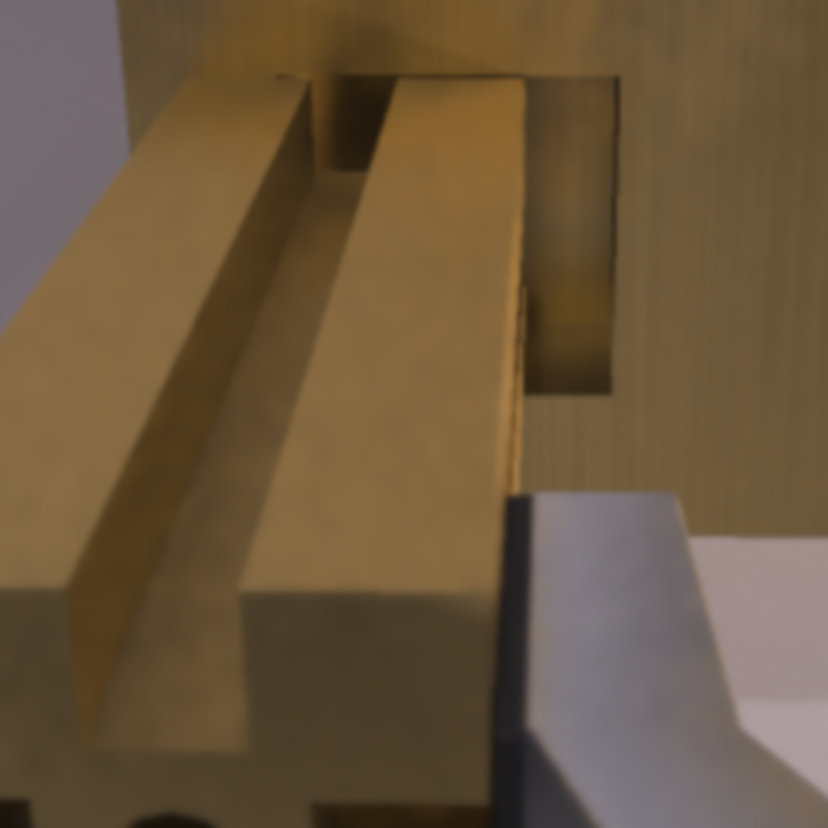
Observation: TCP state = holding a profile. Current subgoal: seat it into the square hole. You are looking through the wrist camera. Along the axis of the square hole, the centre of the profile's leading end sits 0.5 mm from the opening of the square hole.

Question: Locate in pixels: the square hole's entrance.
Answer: (450, 241)
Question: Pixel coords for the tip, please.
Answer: (360, 242)
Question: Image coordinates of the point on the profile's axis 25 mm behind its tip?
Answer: (333, 333)
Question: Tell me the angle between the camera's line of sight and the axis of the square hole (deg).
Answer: 18
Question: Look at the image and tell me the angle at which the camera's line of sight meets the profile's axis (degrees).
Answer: 18
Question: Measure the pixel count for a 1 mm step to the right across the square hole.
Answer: 10.9
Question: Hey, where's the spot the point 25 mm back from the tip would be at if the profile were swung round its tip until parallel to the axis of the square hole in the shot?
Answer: (333, 339)
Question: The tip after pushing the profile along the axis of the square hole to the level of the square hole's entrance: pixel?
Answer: (361, 240)
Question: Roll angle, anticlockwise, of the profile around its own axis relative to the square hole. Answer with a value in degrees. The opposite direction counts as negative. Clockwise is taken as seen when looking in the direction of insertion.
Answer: 0
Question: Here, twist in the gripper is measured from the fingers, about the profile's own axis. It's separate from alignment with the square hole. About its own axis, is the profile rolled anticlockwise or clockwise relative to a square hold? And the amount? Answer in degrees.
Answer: 0°
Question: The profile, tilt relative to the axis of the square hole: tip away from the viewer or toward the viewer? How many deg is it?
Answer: 1° away
